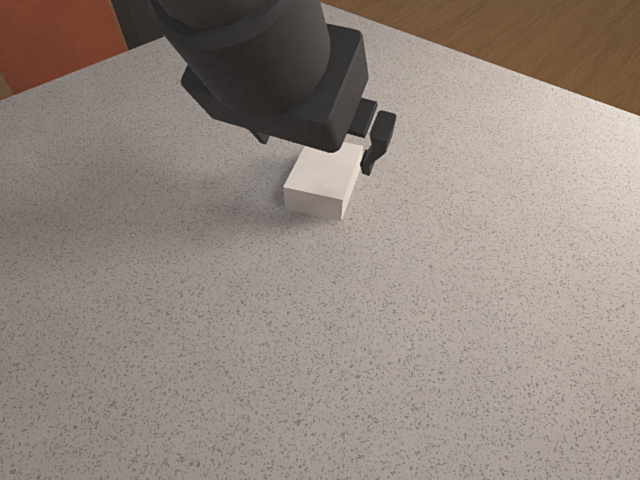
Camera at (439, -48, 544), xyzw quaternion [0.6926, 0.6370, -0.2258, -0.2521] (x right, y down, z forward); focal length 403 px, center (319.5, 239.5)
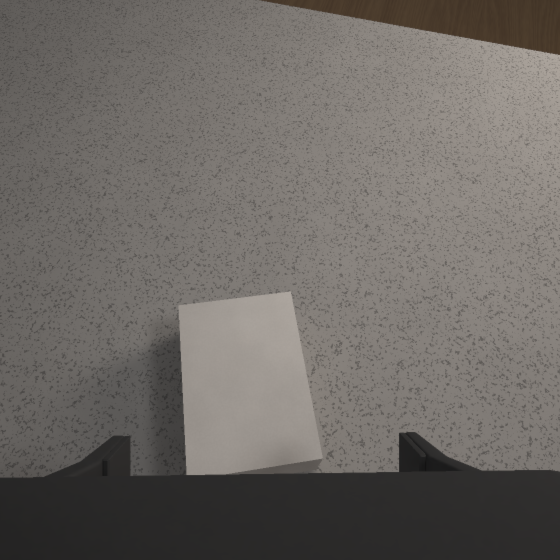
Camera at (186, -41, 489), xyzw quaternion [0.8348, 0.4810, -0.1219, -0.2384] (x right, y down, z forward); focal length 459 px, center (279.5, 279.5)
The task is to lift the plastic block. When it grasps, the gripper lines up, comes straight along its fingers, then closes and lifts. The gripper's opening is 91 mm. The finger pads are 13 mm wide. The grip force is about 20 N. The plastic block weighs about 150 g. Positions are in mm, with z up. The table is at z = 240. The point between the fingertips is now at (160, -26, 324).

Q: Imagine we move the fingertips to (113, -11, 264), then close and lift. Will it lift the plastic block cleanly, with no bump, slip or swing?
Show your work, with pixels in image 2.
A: Open fingertips: (157, 377) and (336, 375)
Their height above the table: 24 mm
Way in: clear.
The fingers overlap it by 12 mm from their tips.
Width at the pads: 63 mm
Once gripped, the pads press on it about 10° from head-on.
Weight: about 150 g
Center of mass: (245, 385)
The pads can hold that.
Answer: Yes.

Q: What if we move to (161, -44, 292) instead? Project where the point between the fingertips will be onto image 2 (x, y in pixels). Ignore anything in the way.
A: (228, 496)
